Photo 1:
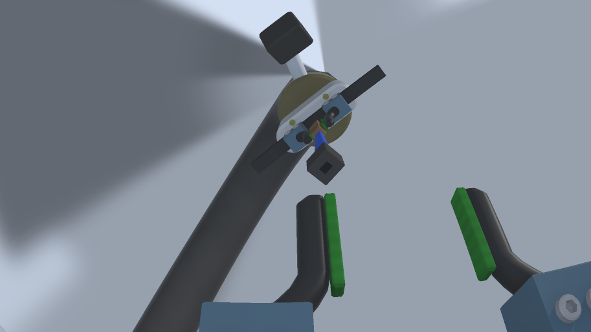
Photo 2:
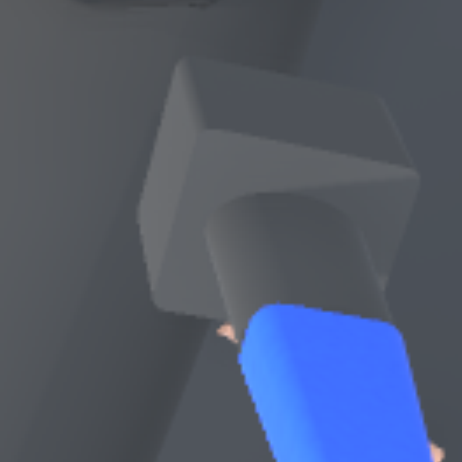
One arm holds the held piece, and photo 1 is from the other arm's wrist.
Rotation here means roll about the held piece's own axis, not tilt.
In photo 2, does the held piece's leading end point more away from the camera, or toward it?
Away

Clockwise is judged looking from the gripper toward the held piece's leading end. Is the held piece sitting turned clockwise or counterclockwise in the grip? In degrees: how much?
Clockwise, 11.0°
